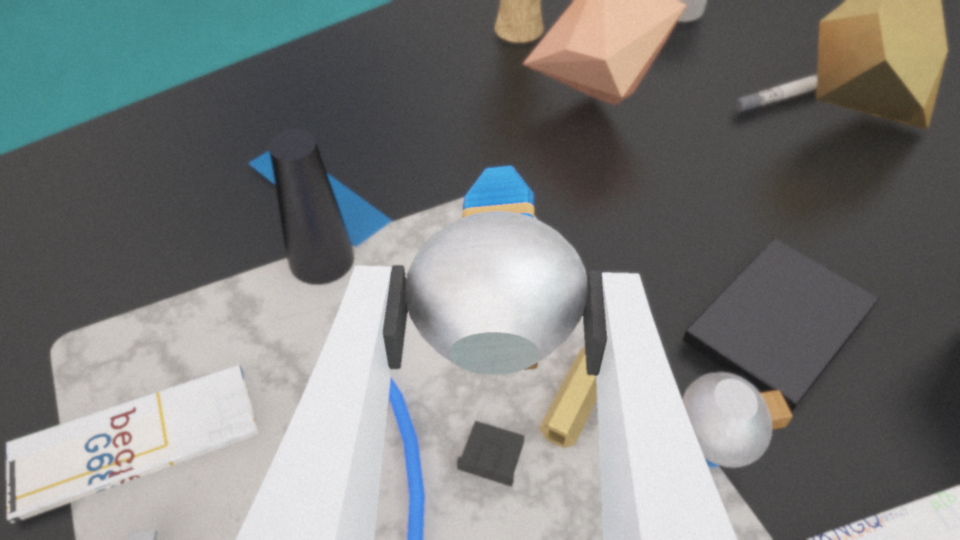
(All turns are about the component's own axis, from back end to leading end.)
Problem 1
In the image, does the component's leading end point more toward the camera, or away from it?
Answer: Away

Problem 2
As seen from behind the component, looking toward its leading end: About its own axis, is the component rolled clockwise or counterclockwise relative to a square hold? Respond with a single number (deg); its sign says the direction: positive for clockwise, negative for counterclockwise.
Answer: -9.9

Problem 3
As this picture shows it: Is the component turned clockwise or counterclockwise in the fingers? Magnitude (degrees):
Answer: Counterclockwise, 9.9°

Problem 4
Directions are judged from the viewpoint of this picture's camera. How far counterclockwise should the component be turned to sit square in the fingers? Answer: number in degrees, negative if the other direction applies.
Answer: -9.9

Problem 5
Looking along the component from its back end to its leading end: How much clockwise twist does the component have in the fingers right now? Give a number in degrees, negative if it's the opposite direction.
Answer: -9.9
